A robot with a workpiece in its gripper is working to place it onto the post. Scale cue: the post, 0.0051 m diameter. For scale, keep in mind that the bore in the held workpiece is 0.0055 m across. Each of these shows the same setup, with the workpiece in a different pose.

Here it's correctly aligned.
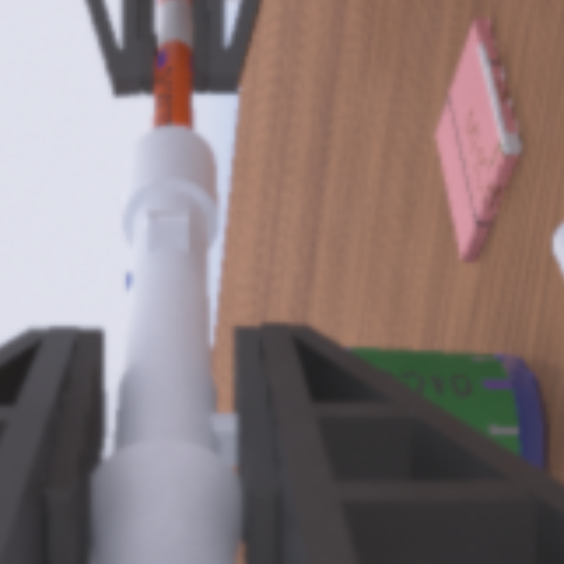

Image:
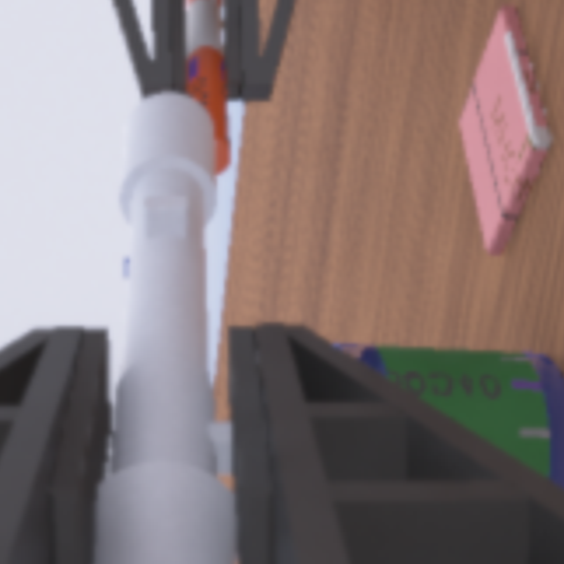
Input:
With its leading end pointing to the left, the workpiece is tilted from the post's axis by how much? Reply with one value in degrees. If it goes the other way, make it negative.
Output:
0
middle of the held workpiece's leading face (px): (169, 132)

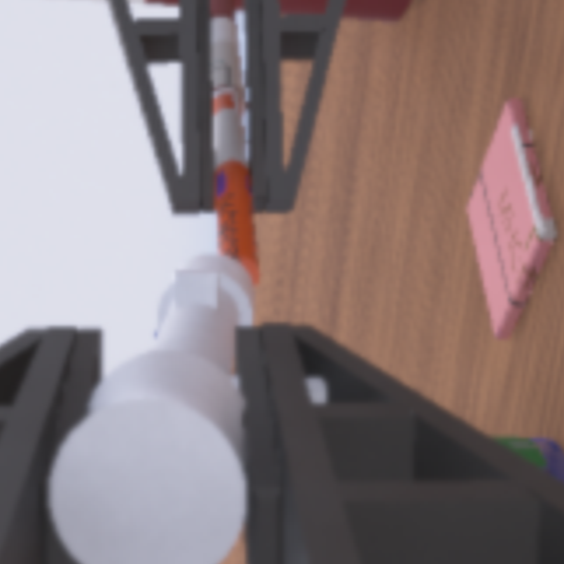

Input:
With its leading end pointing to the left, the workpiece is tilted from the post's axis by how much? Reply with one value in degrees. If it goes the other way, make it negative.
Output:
-3
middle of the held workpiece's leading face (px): (211, 296)

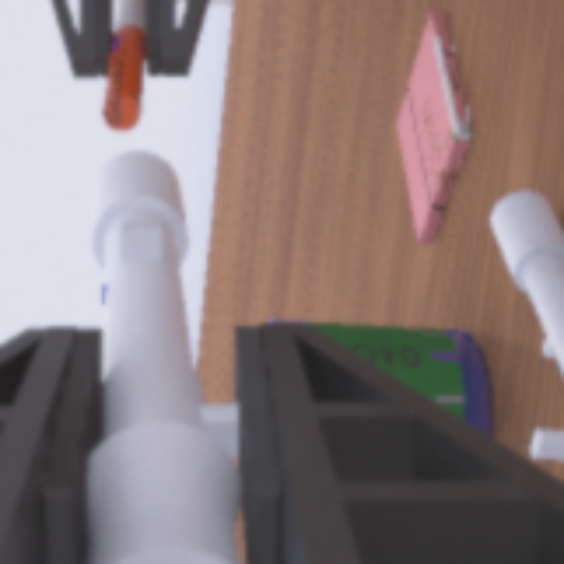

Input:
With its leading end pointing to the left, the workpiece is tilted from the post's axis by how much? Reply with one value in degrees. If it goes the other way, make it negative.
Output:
3
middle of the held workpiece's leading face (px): (136, 191)

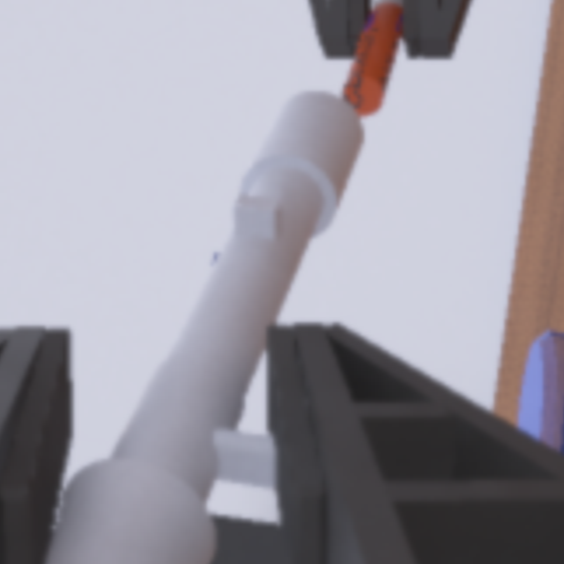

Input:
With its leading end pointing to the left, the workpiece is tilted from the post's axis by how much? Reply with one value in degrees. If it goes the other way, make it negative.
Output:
-2
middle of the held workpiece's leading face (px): (319, 130)

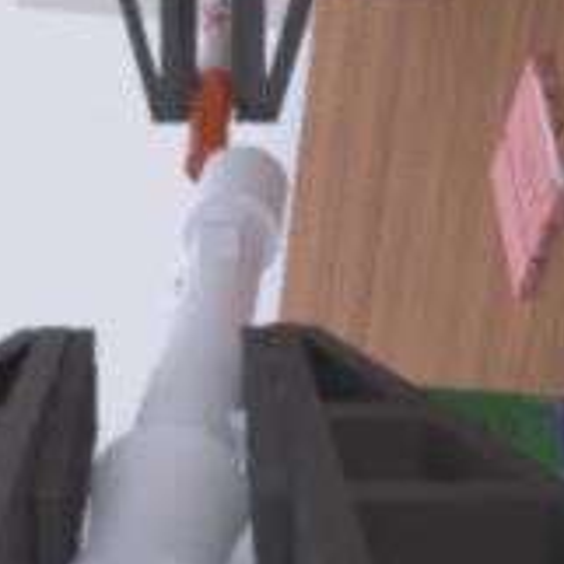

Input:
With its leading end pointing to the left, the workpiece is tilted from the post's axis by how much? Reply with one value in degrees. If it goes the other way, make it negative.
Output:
-4
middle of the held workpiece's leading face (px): (244, 185)

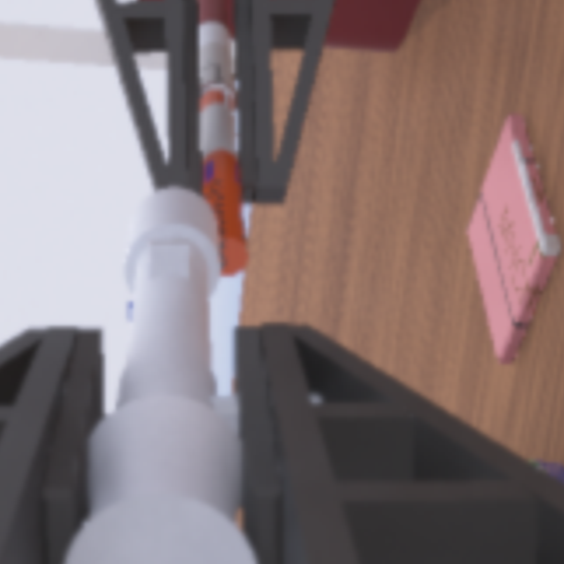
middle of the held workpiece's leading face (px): (173, 229)
